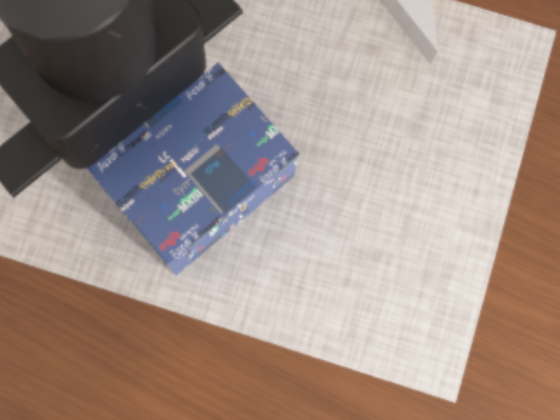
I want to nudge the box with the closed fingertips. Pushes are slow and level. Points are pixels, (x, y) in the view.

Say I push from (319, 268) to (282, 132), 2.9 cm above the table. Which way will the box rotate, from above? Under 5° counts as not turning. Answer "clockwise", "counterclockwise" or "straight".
counterclockwise
